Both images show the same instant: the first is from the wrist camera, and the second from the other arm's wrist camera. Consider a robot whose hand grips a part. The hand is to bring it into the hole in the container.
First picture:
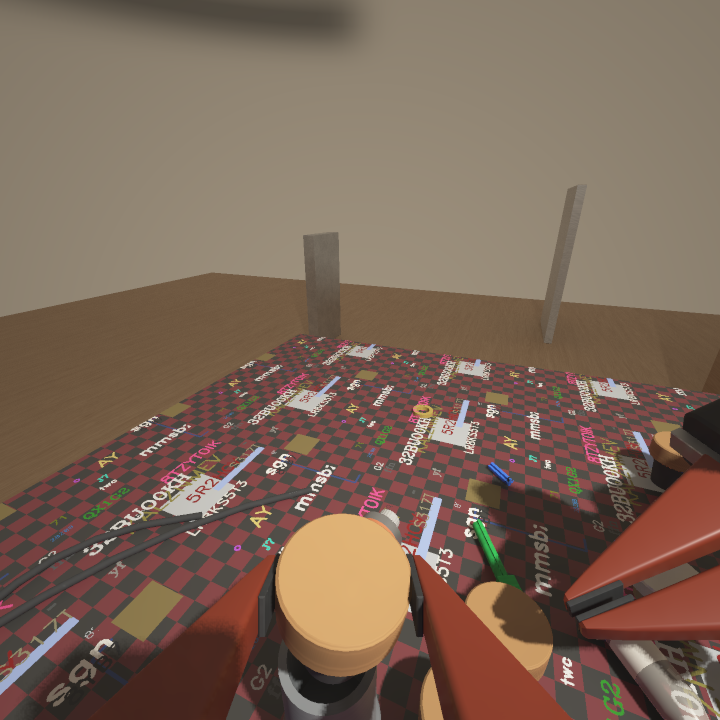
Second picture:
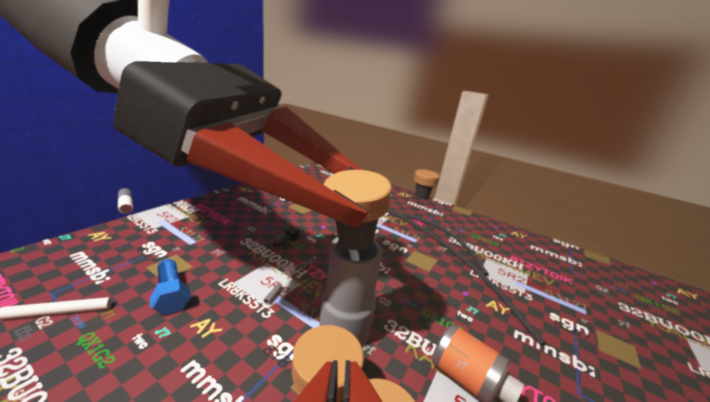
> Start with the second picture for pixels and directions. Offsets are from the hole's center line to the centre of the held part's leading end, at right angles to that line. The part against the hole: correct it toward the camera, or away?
away

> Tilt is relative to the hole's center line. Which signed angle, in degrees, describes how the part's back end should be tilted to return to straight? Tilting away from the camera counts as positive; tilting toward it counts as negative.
+6.3°

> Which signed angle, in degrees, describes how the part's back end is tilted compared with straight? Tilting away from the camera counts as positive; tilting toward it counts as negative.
-6.3°

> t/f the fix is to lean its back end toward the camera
false

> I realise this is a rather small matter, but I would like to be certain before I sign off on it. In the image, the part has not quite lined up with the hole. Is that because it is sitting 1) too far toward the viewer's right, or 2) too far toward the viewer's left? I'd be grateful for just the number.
2

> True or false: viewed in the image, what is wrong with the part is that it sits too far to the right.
False

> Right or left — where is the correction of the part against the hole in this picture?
Right

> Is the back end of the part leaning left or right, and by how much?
Left, 5.2°

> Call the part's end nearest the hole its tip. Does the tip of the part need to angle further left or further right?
Further left
